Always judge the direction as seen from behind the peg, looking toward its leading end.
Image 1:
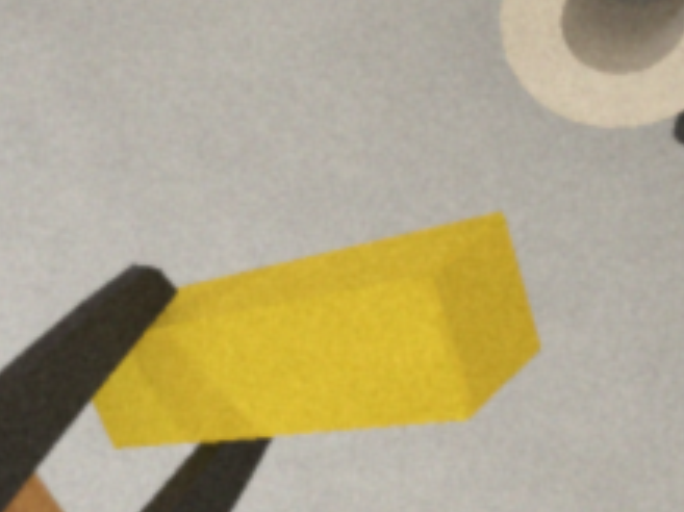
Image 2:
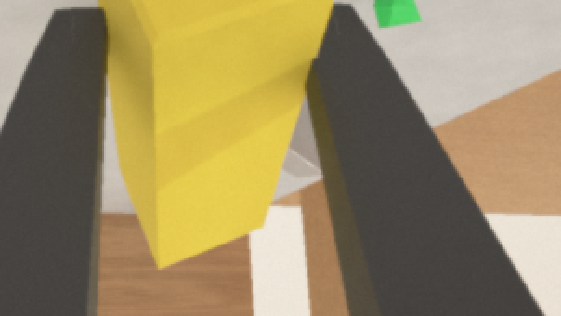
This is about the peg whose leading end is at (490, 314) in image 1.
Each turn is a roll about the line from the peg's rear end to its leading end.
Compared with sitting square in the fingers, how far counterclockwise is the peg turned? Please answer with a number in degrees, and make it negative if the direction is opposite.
21
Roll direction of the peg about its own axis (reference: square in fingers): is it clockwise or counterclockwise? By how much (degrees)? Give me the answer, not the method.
Counterclockwise, 21°
